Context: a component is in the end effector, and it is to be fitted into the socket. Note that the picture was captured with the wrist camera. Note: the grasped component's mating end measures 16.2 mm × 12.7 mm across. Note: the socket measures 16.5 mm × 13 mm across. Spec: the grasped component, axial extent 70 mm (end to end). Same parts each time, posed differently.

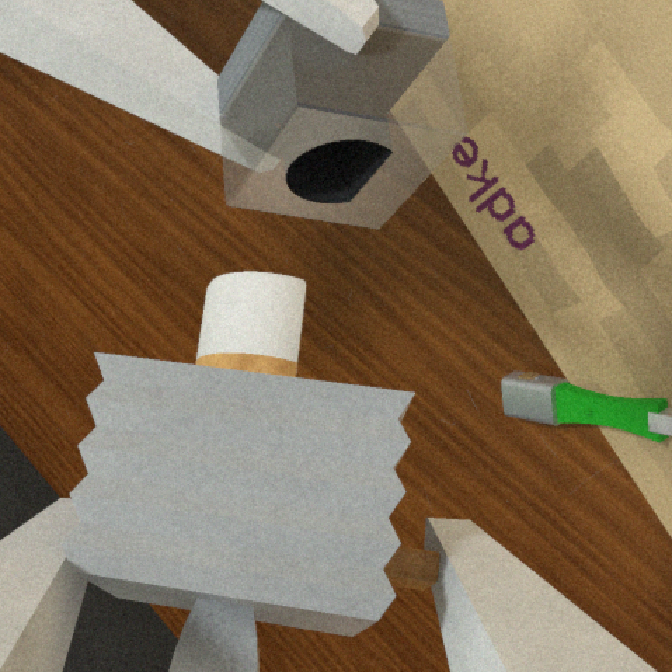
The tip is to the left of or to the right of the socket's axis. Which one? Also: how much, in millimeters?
left, 11 mm
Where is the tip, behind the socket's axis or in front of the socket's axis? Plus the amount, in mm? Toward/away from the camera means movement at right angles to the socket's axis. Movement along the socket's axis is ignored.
in front, 14 mm
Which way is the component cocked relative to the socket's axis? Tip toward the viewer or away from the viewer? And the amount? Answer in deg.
toward, 10°
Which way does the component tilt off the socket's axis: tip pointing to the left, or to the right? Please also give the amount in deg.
right, 12°
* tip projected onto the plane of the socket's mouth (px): (255, 127)
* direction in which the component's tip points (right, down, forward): [0.17, -0.95, 0.27]

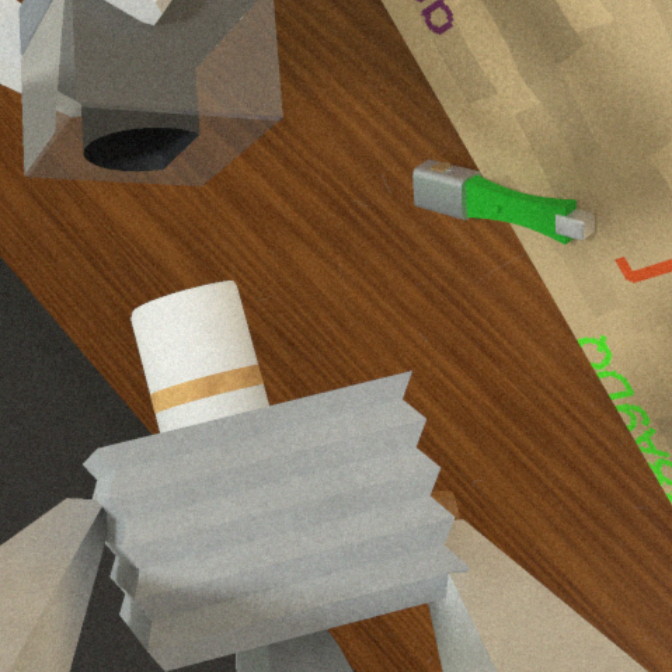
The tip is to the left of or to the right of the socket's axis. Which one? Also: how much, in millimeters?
right, 5 mm
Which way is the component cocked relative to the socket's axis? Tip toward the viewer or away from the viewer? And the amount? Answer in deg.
toward, 4°
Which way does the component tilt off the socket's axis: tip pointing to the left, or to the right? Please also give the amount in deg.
left, 11°
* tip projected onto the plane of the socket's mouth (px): (182, 149)
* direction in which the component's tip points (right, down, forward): [-0.24, -0.96, 0.15]

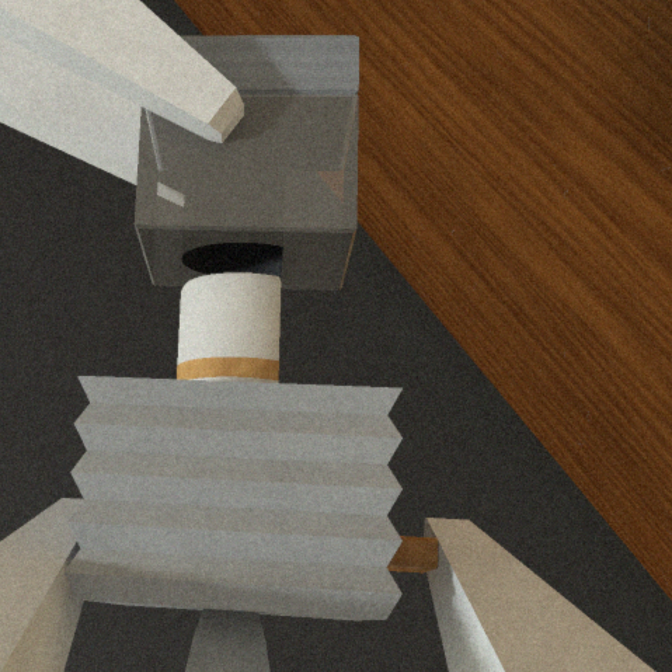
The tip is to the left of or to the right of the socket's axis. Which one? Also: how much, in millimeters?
0 mm
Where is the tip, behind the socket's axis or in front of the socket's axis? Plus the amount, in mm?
0 mm
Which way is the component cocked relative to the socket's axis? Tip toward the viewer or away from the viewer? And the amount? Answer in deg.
0°
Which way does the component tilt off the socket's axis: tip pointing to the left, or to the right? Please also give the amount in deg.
0°
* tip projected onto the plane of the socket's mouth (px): (244, 261)
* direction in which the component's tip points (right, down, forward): [0.07, -0.97, 0.24]

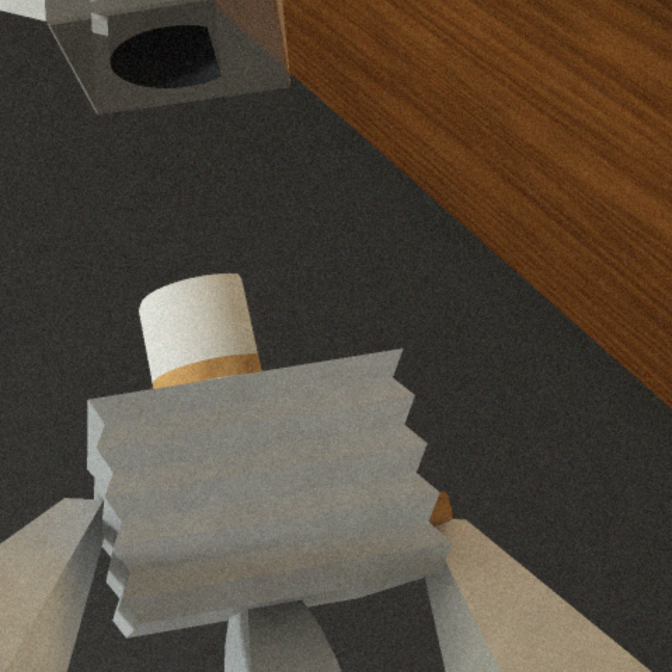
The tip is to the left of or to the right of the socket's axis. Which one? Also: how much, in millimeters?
right, 1 mm
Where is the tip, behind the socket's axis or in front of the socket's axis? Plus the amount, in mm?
behind, 15 mm
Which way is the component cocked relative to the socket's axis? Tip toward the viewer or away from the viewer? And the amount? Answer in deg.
away, 1°
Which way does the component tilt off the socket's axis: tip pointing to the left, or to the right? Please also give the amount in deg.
left, 7°
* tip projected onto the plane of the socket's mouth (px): (185, 109)
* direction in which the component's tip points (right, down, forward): [-0.16, -0.94, 0.29]

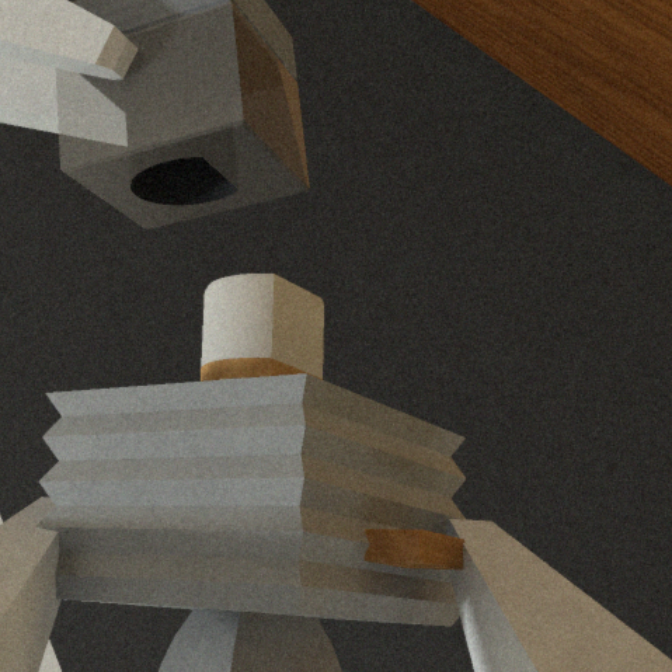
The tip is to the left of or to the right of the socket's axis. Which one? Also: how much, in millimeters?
right, 9 mm
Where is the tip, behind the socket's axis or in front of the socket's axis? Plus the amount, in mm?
in front, 6 mm
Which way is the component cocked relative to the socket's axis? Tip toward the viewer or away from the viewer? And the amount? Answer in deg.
toward, 3°
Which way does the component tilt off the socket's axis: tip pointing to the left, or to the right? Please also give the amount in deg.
right, 7°
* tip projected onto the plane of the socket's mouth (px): (254, 156)
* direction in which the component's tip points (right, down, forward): [0.07, -0.97, 0.24]

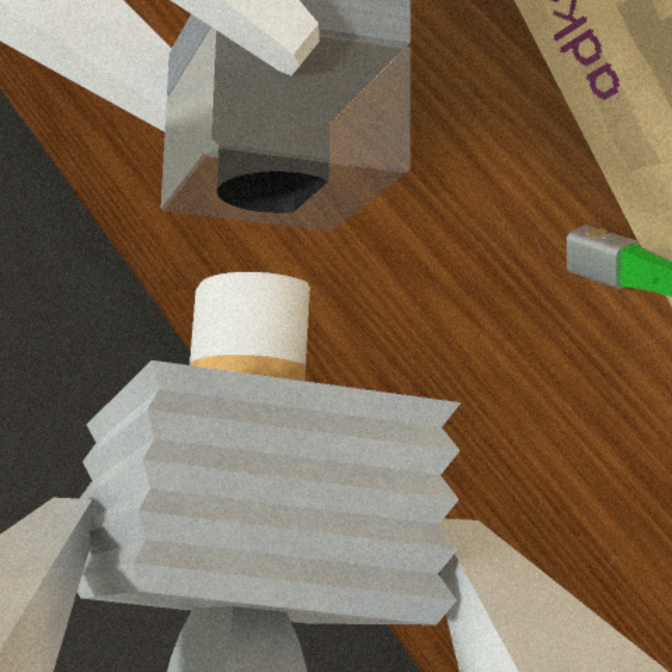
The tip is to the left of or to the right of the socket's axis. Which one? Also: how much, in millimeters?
left, 2 mm
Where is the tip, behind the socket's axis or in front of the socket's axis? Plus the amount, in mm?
in front, 5 mm
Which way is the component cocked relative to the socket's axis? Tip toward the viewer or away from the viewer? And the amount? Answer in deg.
away, 2°
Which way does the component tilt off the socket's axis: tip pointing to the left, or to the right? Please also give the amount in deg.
right, 2°
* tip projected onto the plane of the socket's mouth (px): (262, 179)
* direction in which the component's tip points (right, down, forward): [0.10, -0.96, 0.26]

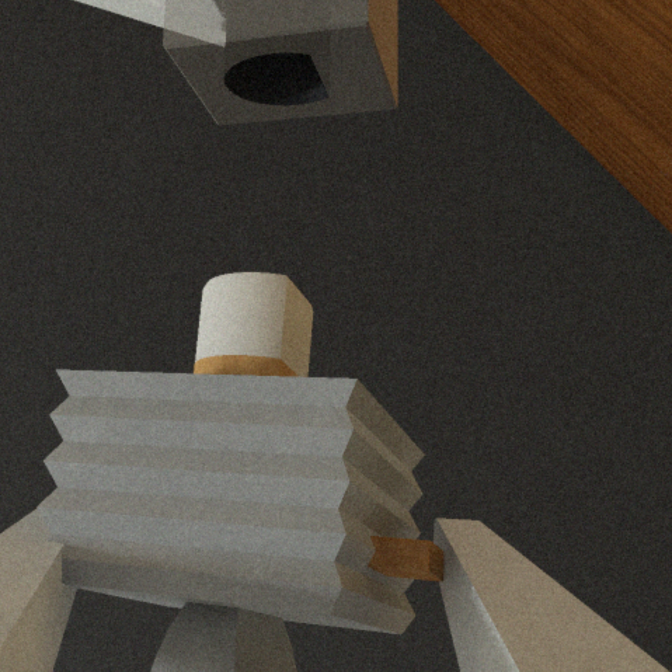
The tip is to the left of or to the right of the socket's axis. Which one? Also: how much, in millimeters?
left, 2 mm
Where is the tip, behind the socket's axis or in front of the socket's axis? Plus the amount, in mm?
in front, 1 mm
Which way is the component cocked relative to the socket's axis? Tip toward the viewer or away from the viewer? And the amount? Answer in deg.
away, 1°
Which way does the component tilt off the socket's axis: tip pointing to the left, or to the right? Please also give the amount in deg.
right, 3°
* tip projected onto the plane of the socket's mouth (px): (272, 76)
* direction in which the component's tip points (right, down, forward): [0.13, -0.96, 0.25]

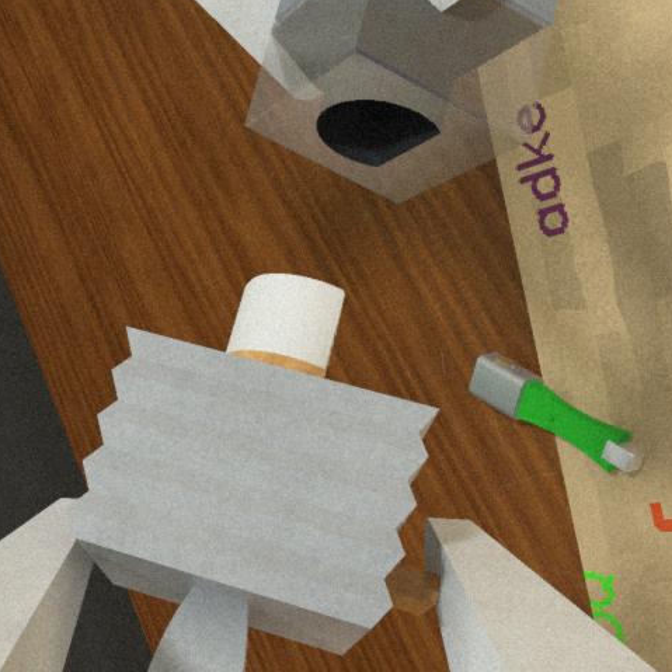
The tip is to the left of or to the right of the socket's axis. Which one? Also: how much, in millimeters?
left, 4 mm
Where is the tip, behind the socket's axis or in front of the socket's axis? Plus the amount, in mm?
behind, 6 mm
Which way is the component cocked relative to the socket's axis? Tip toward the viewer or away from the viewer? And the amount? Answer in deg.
toward, 2°
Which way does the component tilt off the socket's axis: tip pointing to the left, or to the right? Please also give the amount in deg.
right, 1°
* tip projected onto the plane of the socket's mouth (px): (343, 153)
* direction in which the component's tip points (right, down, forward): [0.31, -0.91, 0.28]
